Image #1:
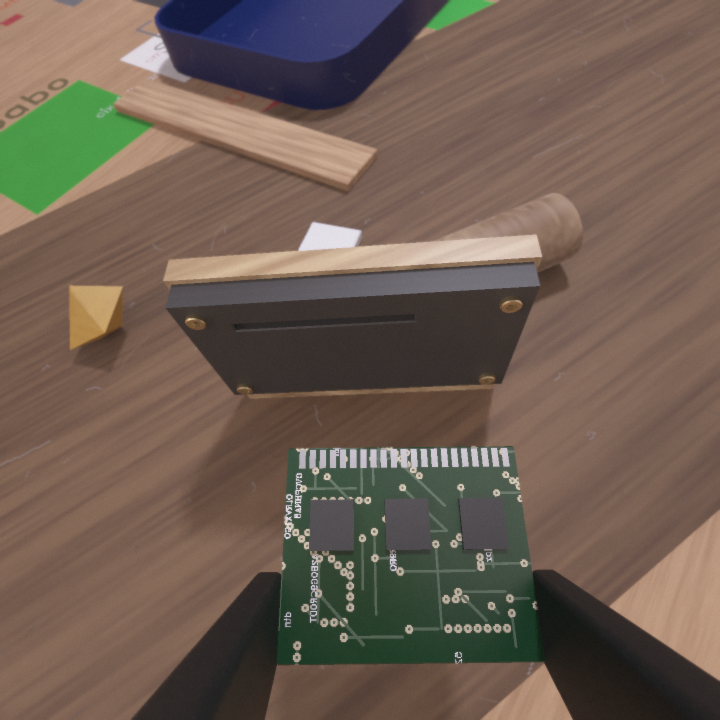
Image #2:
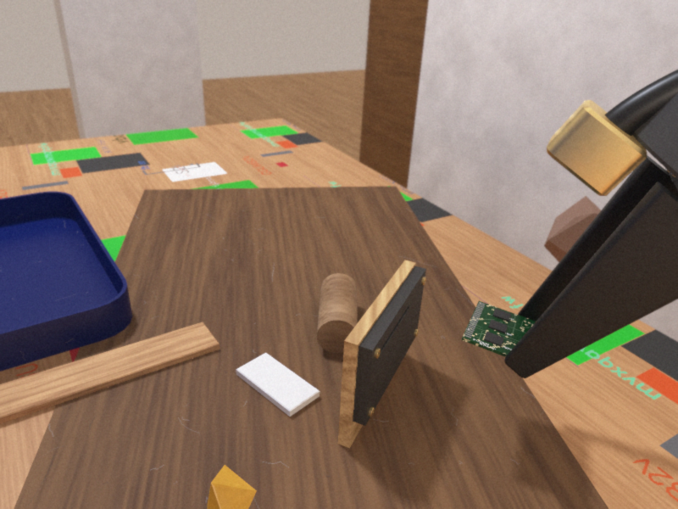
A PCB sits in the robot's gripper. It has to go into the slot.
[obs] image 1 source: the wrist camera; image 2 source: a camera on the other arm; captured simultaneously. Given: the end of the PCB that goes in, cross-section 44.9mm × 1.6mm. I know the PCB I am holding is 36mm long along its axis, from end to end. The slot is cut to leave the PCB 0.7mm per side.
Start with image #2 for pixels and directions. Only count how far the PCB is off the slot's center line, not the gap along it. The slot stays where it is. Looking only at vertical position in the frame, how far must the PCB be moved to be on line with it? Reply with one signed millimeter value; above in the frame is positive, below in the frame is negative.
-15.0 mm
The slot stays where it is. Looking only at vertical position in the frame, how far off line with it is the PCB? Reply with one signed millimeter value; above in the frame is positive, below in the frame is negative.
+15.0 mm
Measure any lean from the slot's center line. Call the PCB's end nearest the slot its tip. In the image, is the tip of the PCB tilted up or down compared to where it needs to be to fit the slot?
up
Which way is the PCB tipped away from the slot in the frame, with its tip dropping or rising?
rising
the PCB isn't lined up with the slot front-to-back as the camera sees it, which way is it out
back, away from the camera
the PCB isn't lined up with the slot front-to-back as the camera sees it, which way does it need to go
forward, toward the camera
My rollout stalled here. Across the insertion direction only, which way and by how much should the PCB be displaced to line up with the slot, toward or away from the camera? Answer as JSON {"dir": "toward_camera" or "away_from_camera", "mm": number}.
{"dir": "toward_camera", "mm": 11.7}
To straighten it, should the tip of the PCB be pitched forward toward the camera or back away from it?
The tip should be pitched back away from the camera.
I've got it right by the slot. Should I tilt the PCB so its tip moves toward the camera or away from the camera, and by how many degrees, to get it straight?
Tip away from the camera, 3°
